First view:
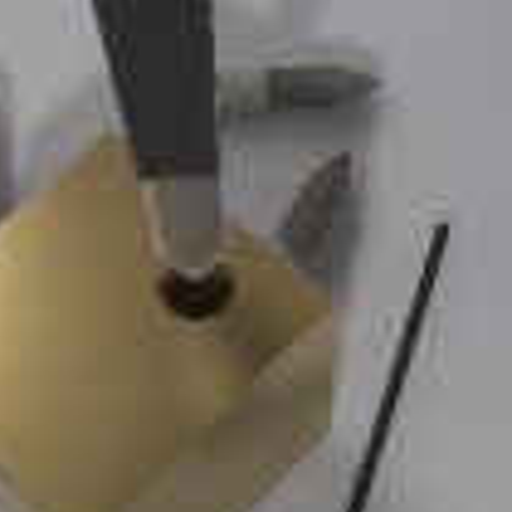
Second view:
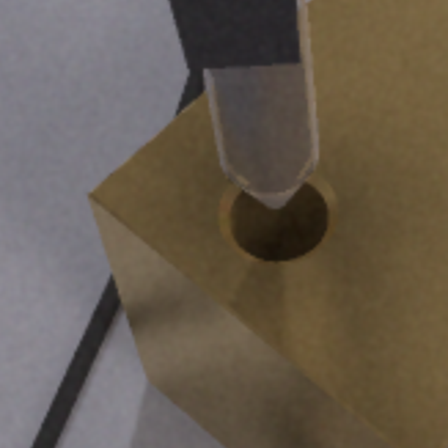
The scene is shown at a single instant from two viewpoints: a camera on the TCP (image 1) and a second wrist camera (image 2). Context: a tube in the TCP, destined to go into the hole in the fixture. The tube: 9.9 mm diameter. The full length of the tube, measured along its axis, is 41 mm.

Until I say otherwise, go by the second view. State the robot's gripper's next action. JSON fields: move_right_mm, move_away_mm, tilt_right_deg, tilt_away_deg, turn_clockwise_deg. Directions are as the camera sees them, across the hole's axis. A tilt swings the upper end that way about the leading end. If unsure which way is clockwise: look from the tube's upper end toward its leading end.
{"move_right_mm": 0.1, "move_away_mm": 0.0, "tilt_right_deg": 0, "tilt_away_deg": 0, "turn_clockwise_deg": 0}

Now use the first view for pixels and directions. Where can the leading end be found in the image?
[196, 272]

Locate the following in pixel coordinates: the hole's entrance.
[197, 283]

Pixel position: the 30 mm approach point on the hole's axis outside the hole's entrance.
[181, 158]

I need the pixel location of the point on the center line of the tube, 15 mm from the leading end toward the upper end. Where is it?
[189, 213]

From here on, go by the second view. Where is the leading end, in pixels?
[275, 198]

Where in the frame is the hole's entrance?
[278, 213]

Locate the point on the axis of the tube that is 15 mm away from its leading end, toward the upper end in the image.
[264, 116]

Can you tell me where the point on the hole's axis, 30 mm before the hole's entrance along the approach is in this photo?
[255, 39]

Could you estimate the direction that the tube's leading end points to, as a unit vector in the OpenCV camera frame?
[0.00, 0.47, 0.88]

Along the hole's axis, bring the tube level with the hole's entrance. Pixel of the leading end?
[277, 213]

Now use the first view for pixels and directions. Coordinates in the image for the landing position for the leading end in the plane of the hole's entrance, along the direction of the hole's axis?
[198, 283]
